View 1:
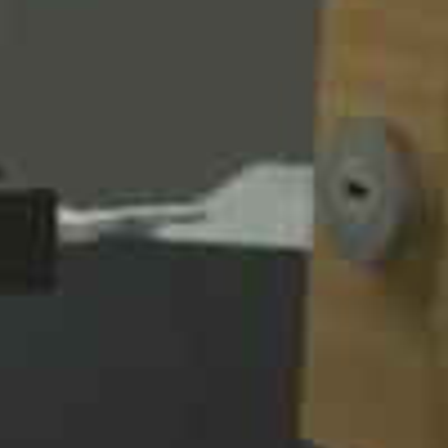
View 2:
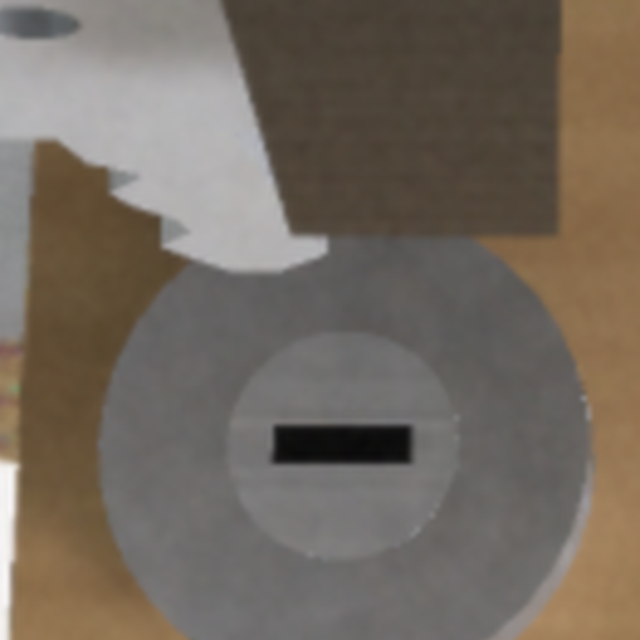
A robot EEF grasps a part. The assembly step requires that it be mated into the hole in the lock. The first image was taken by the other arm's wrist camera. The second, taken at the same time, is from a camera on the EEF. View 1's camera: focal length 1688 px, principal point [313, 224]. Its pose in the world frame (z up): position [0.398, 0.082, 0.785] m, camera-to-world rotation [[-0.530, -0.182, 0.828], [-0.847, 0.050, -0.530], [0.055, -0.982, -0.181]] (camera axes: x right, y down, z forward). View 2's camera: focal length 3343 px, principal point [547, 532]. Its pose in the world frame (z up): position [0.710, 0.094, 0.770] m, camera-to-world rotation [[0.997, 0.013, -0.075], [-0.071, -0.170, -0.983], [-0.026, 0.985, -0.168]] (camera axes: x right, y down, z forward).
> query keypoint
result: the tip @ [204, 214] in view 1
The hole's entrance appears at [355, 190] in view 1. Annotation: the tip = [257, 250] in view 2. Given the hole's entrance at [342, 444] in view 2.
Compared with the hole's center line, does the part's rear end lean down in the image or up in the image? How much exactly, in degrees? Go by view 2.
0 degrees

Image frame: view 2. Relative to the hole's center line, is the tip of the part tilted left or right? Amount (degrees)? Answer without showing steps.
right, 3 degrees

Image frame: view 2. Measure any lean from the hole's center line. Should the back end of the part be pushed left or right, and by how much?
Right, 3°

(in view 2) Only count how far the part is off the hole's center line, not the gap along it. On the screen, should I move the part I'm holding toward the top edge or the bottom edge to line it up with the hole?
bottom

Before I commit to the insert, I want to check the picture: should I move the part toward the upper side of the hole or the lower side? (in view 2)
Move it toward the lower side in the picture.
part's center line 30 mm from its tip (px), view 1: [65, 223]
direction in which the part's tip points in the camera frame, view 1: [0.81, -0.06, 0.58]
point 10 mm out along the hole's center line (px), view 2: [320, 411]
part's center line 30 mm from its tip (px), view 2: [109, 76]
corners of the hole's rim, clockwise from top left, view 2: [273, 424], [413, 425], [411, 465], [271, 463]
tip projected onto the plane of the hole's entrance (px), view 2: [345, 392]
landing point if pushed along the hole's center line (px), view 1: [354, 206]
